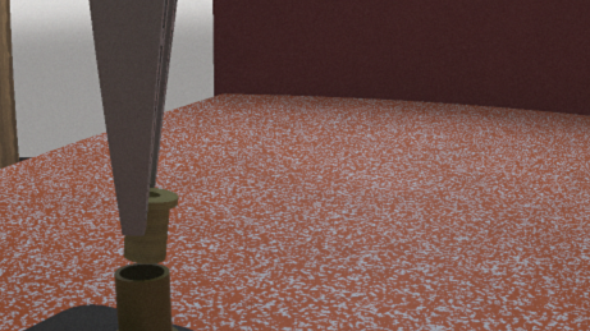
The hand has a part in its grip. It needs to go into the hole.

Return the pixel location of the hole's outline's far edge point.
(141, 264)

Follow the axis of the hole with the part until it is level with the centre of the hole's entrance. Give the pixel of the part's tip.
(145, 265)

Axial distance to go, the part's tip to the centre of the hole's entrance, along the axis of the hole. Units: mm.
2.5 mm

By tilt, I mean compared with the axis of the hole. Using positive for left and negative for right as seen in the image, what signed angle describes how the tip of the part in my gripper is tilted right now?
6°

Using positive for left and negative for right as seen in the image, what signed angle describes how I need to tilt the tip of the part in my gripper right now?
-6°

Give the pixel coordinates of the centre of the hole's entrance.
(141, 272)

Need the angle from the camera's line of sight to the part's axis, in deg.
70

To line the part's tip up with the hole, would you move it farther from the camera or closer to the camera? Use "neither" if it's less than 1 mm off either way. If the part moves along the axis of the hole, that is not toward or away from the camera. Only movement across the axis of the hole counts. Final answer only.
closer

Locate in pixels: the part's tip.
(144, 256)

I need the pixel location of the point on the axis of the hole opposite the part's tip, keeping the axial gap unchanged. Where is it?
(141, 262)

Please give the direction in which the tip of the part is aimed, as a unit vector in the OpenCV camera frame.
[-0.10, 0.94, 0.32]

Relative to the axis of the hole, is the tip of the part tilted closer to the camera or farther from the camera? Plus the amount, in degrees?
1° farther

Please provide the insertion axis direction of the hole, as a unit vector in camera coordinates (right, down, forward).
[0.01, 0.95, 0.32]
